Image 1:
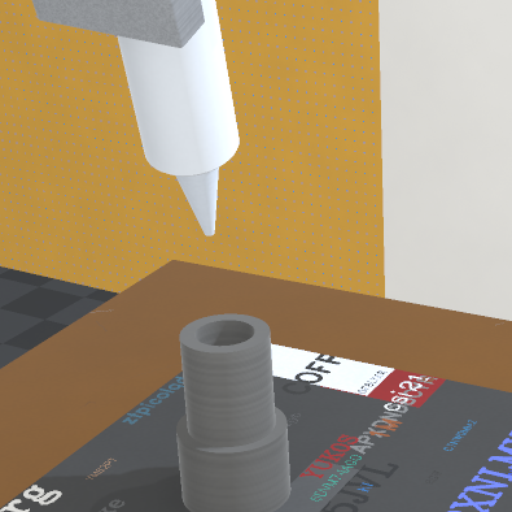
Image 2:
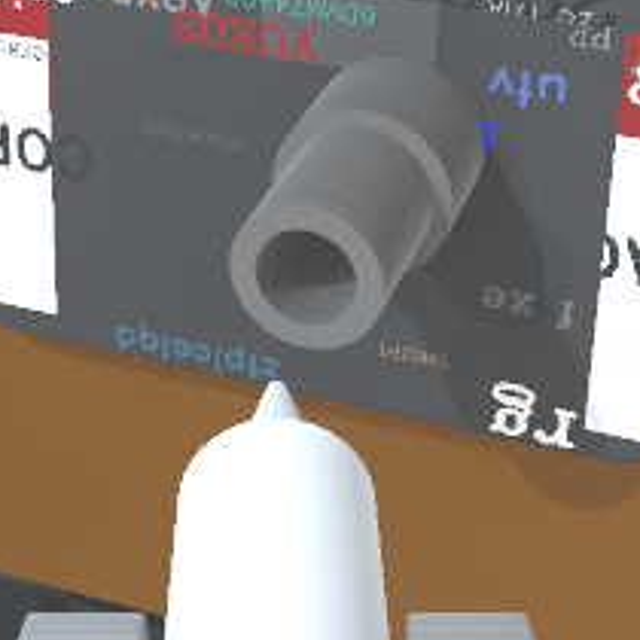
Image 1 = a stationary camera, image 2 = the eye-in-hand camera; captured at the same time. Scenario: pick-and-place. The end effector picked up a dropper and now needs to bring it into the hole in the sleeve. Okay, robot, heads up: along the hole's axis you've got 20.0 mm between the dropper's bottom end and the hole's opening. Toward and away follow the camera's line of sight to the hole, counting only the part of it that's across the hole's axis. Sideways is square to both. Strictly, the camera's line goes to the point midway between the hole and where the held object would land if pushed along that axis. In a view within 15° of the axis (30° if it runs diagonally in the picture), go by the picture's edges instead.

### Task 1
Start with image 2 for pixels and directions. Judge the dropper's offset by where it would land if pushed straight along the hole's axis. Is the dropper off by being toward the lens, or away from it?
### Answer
Toward the lens, 3 mm.
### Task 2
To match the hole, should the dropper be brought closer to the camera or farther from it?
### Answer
Farther
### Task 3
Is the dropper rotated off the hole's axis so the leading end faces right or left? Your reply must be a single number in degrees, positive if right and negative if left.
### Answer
-14
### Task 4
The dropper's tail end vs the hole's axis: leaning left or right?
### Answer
right
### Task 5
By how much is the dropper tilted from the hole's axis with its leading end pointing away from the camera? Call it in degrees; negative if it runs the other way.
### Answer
14
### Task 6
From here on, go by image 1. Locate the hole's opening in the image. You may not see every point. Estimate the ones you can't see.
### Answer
(224, 332)
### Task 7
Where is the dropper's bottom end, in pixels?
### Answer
(209, 232)
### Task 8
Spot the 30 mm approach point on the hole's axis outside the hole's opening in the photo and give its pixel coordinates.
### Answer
(212, 165)
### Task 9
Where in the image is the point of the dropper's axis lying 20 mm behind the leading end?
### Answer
(189, 134)
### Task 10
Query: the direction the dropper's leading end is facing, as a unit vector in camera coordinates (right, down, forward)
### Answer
[0.07, 0.71, 0.71]
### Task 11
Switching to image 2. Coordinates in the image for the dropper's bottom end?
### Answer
(276, 389)
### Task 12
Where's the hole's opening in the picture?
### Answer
(305, 277)
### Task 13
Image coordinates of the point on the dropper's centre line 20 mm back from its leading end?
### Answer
(276, 522)
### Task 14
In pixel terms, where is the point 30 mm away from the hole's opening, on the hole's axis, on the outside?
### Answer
(185, 459)
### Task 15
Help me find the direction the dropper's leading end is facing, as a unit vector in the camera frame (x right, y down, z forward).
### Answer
[0.00, -0.30, 0.95]
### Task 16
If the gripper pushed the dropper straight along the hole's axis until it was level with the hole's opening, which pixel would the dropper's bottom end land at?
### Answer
(347, 274)
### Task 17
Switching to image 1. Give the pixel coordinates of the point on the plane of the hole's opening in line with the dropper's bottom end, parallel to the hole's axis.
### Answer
(218, 343)
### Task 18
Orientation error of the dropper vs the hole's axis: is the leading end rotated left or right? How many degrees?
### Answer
5 deg right
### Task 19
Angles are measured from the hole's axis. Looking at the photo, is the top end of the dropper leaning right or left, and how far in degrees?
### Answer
Left, 5°
